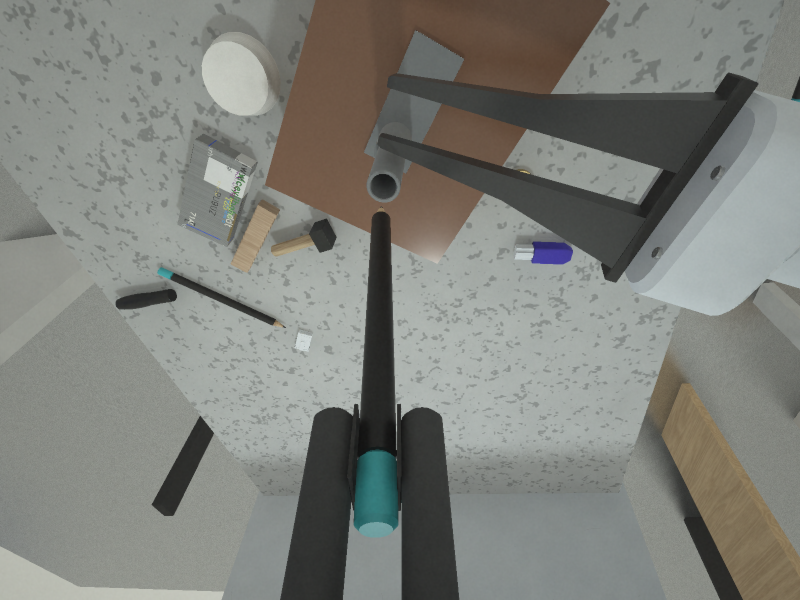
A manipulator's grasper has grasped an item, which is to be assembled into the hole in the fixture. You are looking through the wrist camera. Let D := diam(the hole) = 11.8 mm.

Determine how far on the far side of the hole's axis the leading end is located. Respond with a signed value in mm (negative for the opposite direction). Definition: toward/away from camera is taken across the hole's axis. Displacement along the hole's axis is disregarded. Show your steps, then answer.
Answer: Leading end at (381, 207), hole at (383, 186)
Gap along the axis ≈ 7.4 mm
Pushed straight in, it lands at (383, 199)
Its miss has a component of 12.6 px further from the camera
Scale that way ≈ 2.06 px/mm
Offset = 12.6 / 2.06 = 6.1 mm
=> 6.1

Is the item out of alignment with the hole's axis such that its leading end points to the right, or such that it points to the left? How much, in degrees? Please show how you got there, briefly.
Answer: Leading end at (381, 207)
50 mm back along its center line: (380, 266)
If it were straight, that would be at (365, 270)
The difference has a component of 13.1 px to the right
At about 2.91 px/mm, that's 13.1 / 2.91 = 4.5 mm
Its back end leans asin(4.5 / 50) = 5° that way, so its leading end points to the left
=> Left, 5°

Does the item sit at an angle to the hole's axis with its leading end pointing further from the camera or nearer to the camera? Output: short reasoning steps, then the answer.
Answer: Leading end at (381, 207)
50 mm back along its center line: (380, 266)
If it were straight, that would be at (365, 270)
The difference has a component of 6.9 px nearer to the camera
At about 2.38 px/mm, that's 6.9 / 2.38 = 2.9 mm
Its back end leans asin(2.9 / 50) = 3° that way, so its leading end points further from the camera
=> Further
